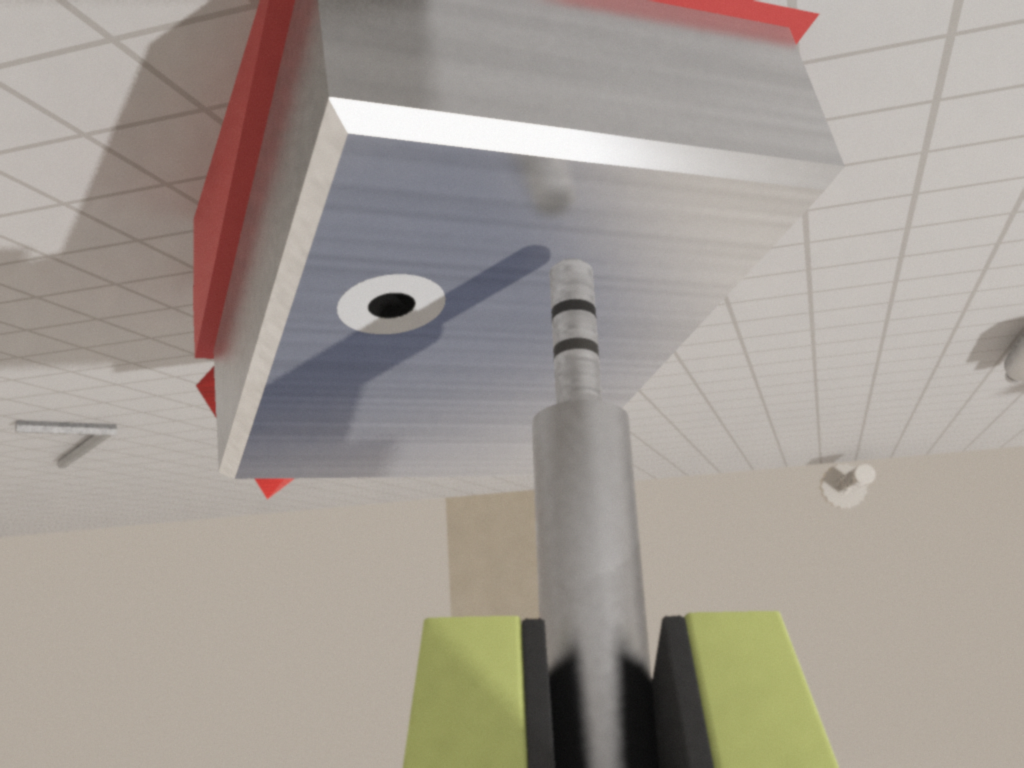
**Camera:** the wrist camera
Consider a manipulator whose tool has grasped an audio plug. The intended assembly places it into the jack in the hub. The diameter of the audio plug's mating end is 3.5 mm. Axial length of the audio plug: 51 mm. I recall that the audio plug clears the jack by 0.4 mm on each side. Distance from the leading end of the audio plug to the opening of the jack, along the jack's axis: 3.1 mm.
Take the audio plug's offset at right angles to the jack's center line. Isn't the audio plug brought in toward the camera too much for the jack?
Yes
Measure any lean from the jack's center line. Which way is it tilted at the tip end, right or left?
right
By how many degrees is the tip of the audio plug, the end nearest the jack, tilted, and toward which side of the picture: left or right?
8.1° to the right
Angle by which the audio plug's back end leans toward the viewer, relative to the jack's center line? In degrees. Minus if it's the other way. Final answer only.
1.2
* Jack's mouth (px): [391, 305]
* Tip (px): [570, 267]
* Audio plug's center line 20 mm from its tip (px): [585, 496]
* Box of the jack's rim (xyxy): [367, 291, 415, 318]
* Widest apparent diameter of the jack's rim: 49 px
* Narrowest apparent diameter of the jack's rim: 26 px
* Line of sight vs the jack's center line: 57.6°
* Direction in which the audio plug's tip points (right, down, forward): [-0.02, -0.88, 0.47]
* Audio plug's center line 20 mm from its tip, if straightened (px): [623, 494]
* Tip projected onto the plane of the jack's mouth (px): [563, 236]
